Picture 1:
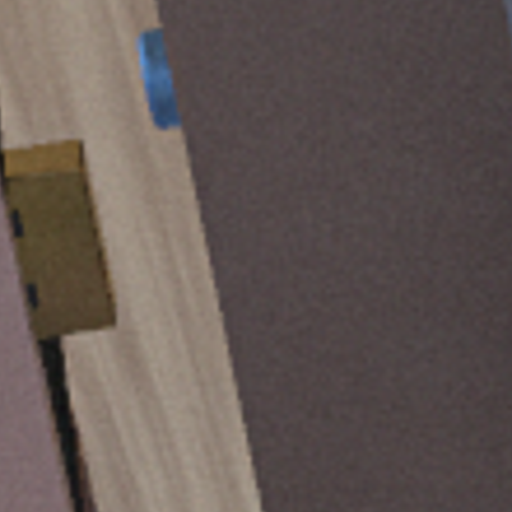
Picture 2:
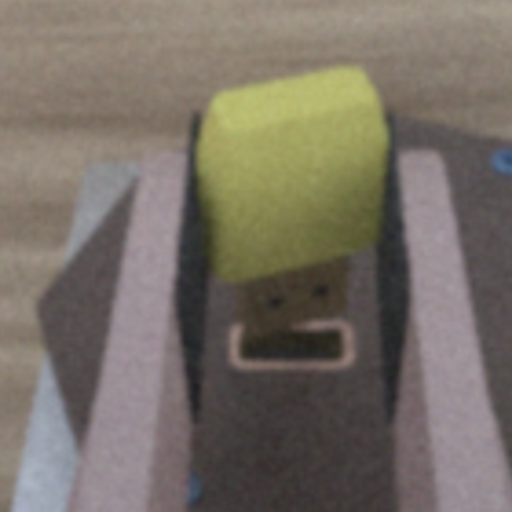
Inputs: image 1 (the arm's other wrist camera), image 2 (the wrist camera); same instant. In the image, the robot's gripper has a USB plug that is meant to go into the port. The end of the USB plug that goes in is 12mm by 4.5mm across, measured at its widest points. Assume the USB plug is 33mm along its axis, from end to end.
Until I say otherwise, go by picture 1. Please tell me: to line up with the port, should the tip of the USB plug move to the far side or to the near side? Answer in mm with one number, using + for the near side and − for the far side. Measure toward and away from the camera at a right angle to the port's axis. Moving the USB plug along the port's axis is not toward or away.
-1.1
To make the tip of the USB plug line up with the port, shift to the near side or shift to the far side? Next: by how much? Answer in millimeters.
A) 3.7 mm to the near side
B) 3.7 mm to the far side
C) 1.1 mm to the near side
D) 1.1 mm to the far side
D
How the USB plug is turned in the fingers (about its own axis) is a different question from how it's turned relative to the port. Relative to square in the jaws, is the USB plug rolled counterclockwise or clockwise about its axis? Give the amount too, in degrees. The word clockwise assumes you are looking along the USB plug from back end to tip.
counterclockwise, 20°
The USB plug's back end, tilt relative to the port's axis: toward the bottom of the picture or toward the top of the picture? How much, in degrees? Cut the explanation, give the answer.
0°
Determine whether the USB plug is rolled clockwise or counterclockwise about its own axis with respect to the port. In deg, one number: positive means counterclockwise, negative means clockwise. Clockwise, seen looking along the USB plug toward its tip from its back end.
20
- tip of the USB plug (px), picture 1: (100, 231)
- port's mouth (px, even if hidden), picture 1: (216, 193)
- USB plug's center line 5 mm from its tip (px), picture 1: (27, 242)
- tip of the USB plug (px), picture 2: (290, 314)
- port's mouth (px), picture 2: (291, 345)
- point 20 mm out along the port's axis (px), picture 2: (291, 232)
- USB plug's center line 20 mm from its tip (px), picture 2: (292, 192)
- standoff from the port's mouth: 8.1 mm
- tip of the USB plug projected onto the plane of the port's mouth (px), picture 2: (290, 356)
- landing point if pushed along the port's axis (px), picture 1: (220, 214)
